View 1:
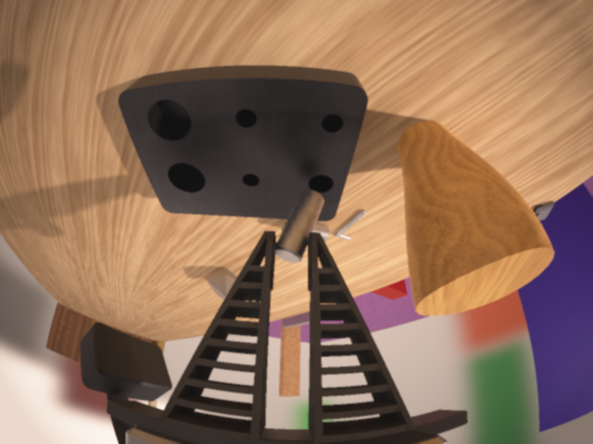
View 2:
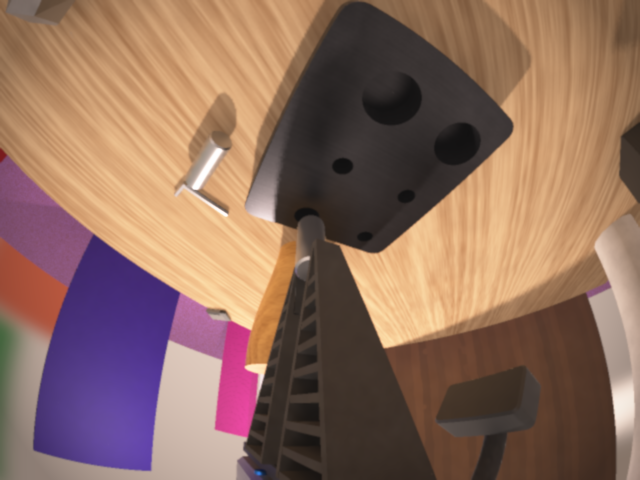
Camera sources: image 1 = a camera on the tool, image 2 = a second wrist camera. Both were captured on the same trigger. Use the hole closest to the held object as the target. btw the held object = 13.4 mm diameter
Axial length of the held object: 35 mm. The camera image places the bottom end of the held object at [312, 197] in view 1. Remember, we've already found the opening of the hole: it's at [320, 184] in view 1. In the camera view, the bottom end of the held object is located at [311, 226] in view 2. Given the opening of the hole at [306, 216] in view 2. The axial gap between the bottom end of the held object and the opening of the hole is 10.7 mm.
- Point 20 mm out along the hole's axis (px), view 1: [322, 212]
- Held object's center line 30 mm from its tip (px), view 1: [291, 246]
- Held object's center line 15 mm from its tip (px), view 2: [311, 242]
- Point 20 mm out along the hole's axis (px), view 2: [304, 246]
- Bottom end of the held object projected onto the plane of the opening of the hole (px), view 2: [311, 210]
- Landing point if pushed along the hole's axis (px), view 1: [311, 182]
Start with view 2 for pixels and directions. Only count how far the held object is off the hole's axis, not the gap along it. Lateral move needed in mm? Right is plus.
-3 mm
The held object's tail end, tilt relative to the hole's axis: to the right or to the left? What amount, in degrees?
Right, 2°
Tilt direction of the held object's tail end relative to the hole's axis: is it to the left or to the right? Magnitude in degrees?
Right, 2°
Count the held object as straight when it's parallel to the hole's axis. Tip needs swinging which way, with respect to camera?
Toward the camera.
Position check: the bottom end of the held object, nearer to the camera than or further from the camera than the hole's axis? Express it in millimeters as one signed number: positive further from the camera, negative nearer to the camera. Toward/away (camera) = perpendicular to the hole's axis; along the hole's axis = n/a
-5
